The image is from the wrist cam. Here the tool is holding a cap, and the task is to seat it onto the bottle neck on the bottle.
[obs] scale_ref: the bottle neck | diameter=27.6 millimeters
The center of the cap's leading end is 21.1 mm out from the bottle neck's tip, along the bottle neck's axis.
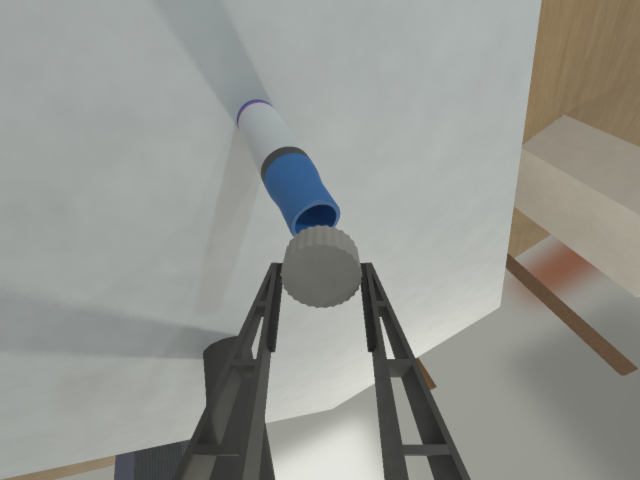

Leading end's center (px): [321, 257]
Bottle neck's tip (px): [316, 222]
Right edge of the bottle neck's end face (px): [339, 209]
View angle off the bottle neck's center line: 49 degrees
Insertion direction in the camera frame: [-0.39, -0.70, 0.60]
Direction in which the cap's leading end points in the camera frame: [0.02, -0.52, 0.86]
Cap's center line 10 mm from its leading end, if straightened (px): [330, 274]
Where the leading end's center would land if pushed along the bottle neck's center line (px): [305, 226]

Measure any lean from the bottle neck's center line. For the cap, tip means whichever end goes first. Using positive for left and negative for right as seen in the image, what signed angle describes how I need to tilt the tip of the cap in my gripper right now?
16°

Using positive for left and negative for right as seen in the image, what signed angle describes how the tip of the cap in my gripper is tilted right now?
-16°

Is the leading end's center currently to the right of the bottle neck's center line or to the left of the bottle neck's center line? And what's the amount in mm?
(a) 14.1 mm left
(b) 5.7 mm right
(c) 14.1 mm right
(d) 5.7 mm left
d

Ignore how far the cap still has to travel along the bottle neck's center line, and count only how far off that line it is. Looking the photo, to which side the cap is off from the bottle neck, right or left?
Left

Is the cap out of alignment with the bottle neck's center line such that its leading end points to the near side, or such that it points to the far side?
Far side

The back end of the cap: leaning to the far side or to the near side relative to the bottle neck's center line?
Near side
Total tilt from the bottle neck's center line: 29 degrees
